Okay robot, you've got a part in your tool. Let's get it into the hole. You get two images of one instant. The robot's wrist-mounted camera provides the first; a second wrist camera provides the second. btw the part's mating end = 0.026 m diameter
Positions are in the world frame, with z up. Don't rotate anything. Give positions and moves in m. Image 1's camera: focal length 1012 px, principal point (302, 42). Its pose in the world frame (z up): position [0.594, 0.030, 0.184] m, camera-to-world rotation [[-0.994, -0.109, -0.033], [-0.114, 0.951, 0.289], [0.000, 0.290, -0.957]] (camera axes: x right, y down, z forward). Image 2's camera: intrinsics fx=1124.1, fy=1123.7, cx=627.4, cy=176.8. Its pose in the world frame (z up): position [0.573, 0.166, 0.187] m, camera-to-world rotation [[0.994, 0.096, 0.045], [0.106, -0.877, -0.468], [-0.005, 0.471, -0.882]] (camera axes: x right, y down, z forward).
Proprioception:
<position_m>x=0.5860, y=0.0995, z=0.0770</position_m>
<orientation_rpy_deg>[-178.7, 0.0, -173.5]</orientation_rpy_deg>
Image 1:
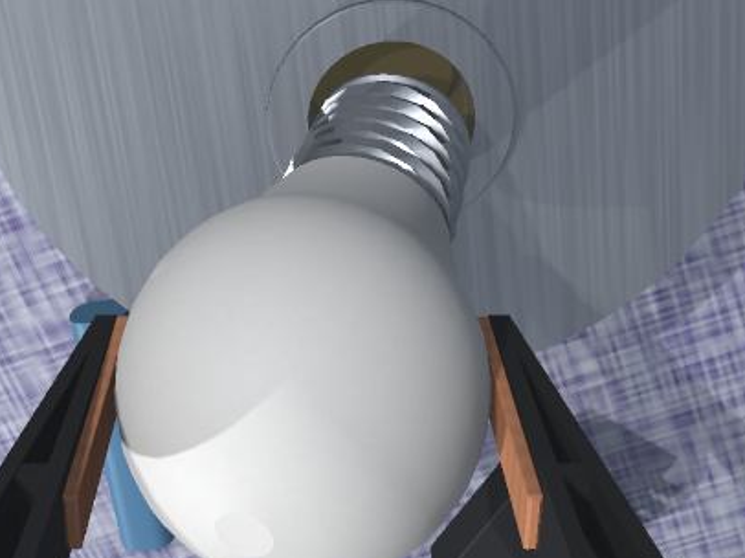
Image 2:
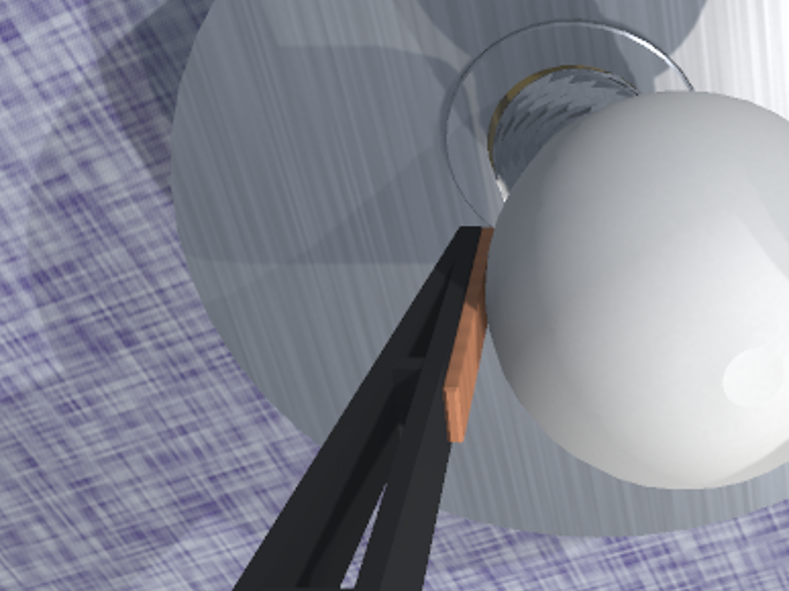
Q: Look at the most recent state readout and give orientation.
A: [-178.7, 0.0, -173.5]
